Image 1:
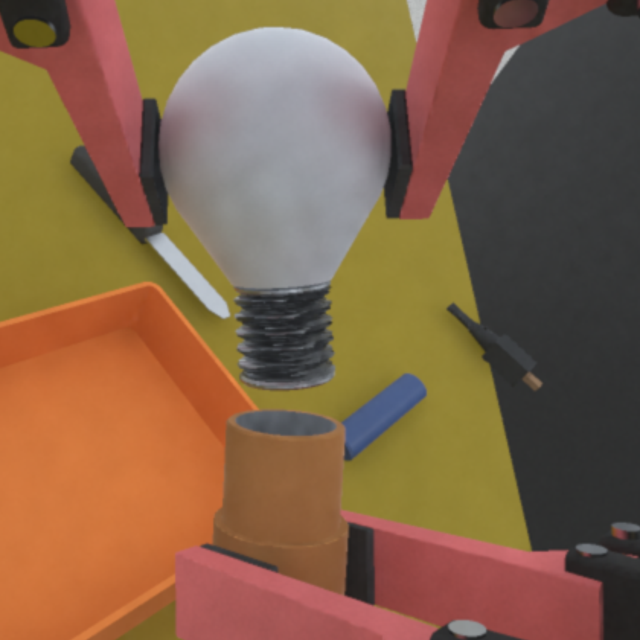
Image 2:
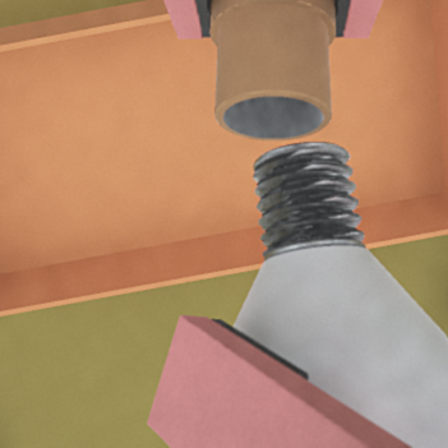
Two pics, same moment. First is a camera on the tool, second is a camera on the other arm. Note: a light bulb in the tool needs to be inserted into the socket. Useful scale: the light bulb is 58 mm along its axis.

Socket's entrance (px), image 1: (285, 422)
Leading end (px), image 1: (286, 378)
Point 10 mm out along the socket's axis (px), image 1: (288, 367)
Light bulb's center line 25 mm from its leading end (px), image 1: (278, 233)
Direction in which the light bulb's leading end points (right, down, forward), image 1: [0.06, 0.99, 0.14]
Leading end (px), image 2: (300, 158)
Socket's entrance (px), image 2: (272, 118)
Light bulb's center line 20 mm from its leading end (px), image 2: (318, 278)
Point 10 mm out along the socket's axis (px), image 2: (273, 170)
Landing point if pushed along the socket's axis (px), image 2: (298, 109)
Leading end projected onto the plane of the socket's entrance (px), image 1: (284, 430)

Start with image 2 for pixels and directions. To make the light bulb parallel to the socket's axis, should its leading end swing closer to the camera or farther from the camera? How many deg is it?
2 deg farther

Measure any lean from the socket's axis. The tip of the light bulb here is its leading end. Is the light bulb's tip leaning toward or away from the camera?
It's leaning toward the camera.

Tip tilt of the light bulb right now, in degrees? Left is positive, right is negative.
+7°

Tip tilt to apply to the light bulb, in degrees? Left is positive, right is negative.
-7°

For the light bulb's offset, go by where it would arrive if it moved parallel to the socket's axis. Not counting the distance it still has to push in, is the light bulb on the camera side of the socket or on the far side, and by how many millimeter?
On the camera side, 3.6 mm.
